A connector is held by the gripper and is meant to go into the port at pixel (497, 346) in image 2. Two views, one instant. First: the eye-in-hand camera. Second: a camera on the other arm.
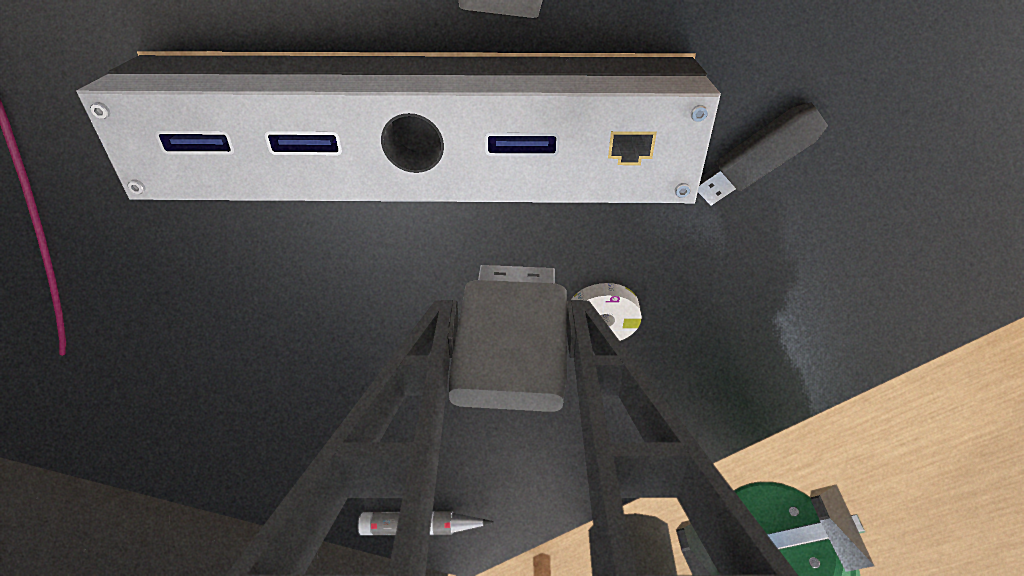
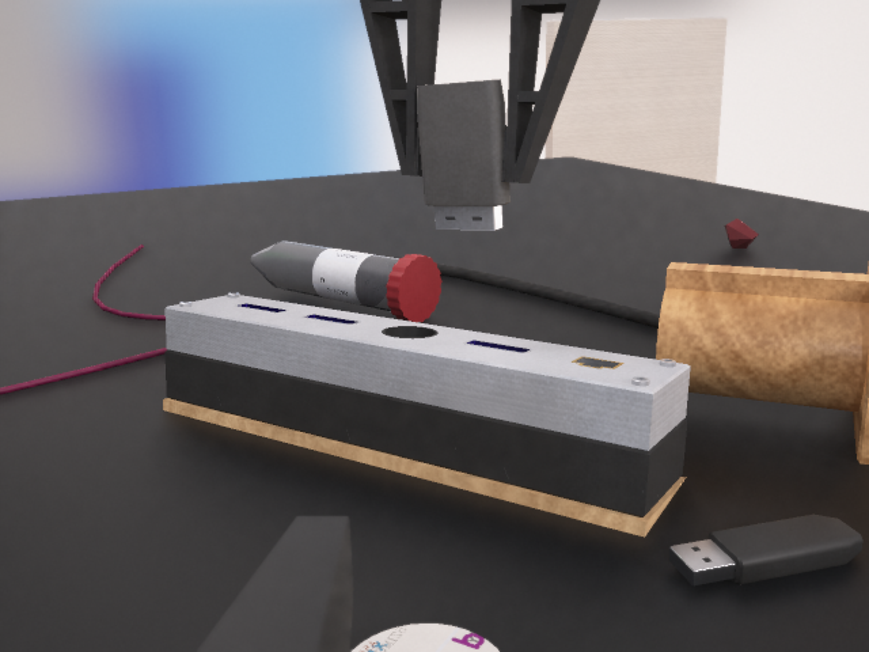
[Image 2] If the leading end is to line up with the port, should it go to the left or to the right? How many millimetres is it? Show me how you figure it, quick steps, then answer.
Leading end at [468, 228], port at [497, 346]
Gap along the axis ≈ 39.6 mm
Pushed straight in, it lands at [464, 358]
Its miss has a component of 33.1 px to the left
Scale that way ≈ 3.18 px/mm
Offset = 33.1 / 3.18 = 10.4 mm
So: Right, 10.4 mm
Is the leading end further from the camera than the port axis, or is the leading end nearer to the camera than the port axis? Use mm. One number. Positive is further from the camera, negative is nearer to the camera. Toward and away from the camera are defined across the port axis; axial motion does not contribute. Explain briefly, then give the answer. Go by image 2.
Image 2: leading end at [468, 228], port at [497, 346]
Image 1: leading end at [517, 272], port at [522, 144]
Let g be the gap along the axis, d the offset away from image 2's camera, and s the offset to the right in image 2
s ≈ -10.4 mm
In image 2 it looks 34.5 mm out along the axis: 0.97 g + 0.23 d = 34.5
In image 1 it looks 34.3 mm out along the axis: 0.4 g - 0.81 d - 0.42 s = 34.3
Solving: g = 39.7 mm, d = -17.4 mm
So: -17.4
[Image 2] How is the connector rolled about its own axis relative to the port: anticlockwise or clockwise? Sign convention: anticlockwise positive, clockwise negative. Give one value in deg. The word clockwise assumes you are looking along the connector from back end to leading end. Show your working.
Across its leading end, its midline runs from [439, 227] to [499, 229]
Matched to the port, that would run from [439, 227] to [499, 229]
So it's rolled about 0°
So: 0
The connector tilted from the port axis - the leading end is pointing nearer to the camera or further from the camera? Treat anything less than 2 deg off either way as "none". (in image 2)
Further
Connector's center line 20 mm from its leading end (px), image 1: [512, 327]
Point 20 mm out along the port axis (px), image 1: [522, 173]
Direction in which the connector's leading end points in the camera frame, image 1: [0.07, -0.70, 0.71]
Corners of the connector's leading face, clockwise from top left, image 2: [434, 229], [443, 226], [503, 227], [495, 230]
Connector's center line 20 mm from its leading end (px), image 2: [463, 160]
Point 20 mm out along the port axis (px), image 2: [500, 285]
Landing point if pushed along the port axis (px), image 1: [518, 201]
